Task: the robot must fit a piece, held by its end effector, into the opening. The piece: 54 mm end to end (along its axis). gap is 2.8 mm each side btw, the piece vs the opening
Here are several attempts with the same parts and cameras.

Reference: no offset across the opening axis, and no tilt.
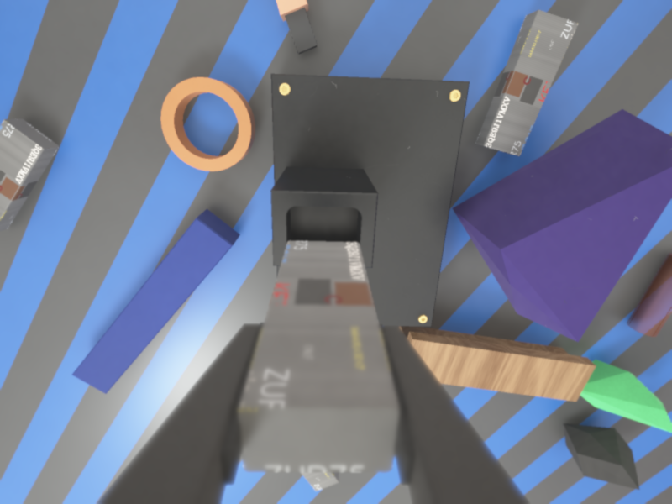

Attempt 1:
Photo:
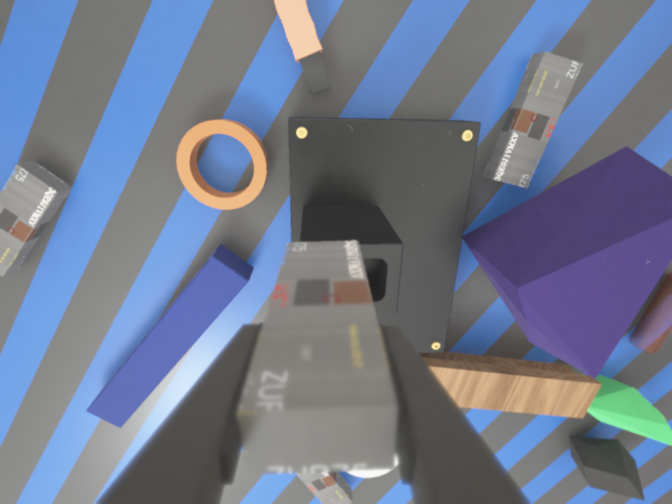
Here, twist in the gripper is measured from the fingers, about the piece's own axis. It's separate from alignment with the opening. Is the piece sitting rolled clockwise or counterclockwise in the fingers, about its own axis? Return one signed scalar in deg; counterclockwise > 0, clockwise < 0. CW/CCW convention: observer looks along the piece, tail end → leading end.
+3.2
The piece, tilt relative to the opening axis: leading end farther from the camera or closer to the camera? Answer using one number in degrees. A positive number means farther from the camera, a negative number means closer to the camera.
+0.3
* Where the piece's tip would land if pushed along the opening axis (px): (321, 235)

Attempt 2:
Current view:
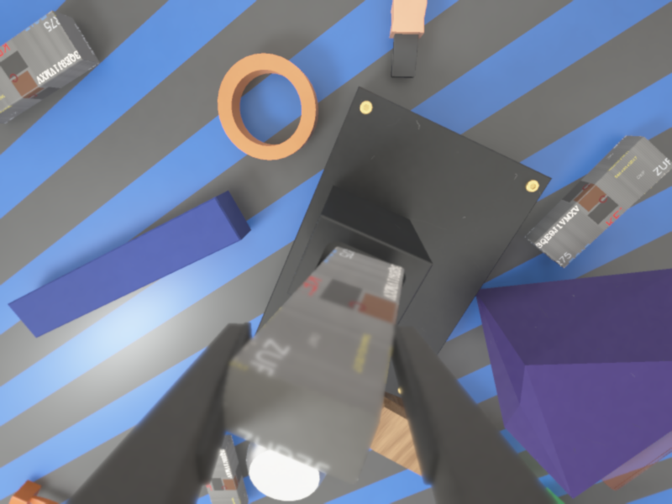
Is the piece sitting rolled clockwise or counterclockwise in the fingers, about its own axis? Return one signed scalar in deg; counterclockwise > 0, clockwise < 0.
-13.2
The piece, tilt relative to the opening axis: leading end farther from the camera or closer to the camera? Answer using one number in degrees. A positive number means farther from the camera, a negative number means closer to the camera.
+4.6
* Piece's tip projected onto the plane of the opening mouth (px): (363, 267)
